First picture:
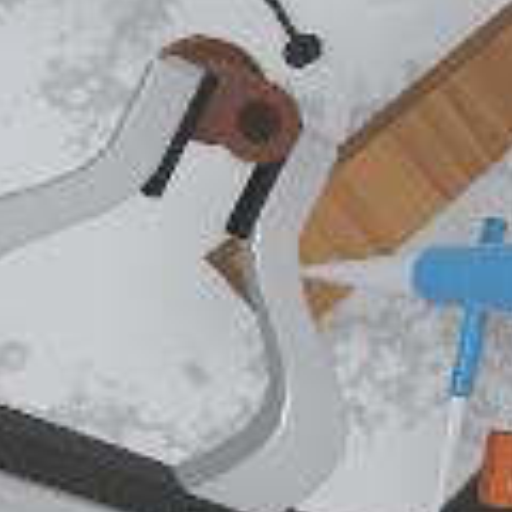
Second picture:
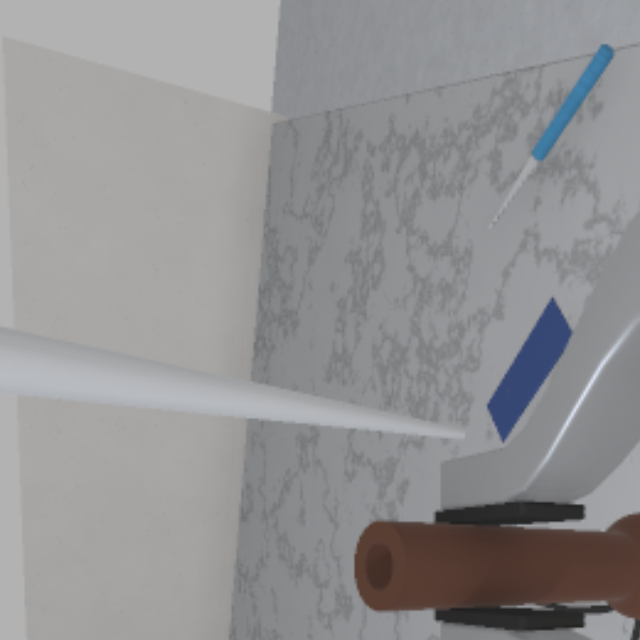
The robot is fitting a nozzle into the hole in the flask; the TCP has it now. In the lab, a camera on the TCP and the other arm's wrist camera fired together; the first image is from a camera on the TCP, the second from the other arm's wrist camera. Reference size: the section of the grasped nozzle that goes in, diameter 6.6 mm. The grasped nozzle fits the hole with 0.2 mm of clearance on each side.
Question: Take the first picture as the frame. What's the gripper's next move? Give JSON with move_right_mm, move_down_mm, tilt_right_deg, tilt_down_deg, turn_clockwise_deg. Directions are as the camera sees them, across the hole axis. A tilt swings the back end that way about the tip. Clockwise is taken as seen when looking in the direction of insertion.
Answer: {"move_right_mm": -4.5, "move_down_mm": -24.5, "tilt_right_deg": -10, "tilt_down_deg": 10, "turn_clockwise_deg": 0}
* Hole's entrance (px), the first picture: [259, 122]
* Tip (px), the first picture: [298, 271]
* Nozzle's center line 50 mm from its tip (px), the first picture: [425, 275]
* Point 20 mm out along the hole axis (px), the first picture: [279, 135]
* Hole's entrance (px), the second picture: [378, 566]
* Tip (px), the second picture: [463, 434]
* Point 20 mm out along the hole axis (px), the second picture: [248, 566]
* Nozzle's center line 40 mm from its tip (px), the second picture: [109, 377]
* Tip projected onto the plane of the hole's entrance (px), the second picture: [464, 434]
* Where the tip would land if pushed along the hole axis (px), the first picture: [298, 270]
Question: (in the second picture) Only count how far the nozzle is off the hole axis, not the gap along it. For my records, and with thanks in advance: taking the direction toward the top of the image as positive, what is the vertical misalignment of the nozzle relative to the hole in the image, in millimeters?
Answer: +18 mm
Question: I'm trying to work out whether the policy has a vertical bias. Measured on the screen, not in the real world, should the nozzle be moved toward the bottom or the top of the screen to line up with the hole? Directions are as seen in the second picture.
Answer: Bottom
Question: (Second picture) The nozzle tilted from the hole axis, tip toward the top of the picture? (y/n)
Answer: No
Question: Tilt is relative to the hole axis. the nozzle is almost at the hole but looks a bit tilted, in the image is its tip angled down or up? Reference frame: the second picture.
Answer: its tip is angled down.
